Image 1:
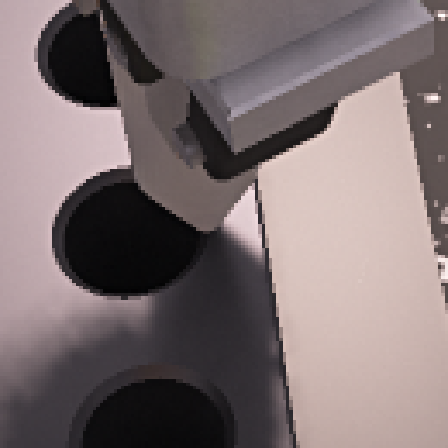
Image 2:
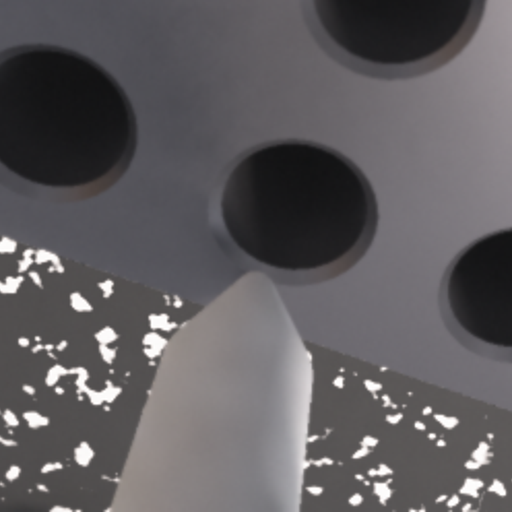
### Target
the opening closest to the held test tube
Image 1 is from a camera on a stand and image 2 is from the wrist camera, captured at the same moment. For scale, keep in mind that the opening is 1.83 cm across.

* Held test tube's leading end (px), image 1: (207, 218)
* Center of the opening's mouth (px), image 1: (130, 231)
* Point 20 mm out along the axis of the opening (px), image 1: (109, 148)
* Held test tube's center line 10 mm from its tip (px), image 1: (200, 178)
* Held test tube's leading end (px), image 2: (256, 285)
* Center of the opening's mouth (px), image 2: (293, 214)
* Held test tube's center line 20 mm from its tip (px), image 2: (228, 409)
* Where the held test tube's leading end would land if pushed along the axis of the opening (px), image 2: (257, 277)
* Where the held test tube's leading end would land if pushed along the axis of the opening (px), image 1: (208, 224)
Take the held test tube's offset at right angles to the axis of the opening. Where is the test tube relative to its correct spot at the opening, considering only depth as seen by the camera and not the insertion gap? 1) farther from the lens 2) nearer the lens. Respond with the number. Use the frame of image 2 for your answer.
1
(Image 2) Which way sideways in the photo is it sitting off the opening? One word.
left
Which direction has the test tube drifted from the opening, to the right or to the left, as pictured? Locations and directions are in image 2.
It has drifted to the left.
